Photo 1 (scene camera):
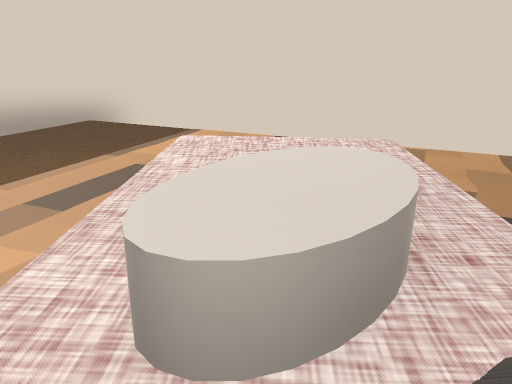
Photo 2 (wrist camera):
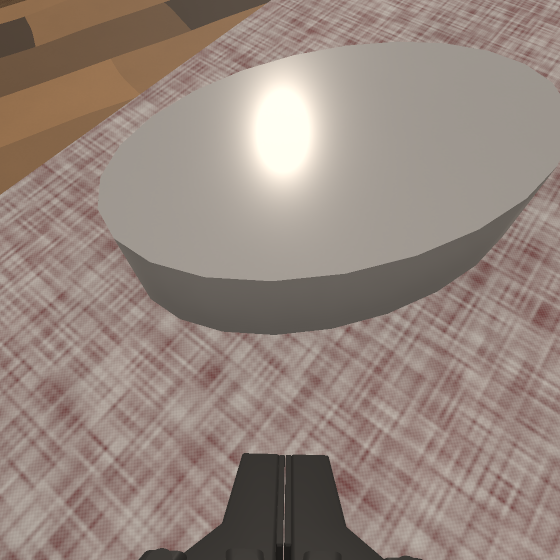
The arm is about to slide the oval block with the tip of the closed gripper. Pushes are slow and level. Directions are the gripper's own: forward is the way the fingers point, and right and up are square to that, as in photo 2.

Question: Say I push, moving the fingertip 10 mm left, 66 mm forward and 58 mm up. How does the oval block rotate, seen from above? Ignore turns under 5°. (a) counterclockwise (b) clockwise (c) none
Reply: b

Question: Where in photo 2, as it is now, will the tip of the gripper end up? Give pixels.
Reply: (260, 191)

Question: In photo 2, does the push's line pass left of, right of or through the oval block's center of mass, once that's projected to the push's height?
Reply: Left of it

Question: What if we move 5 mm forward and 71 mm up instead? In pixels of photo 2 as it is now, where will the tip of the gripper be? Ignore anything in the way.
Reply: (290, 168)
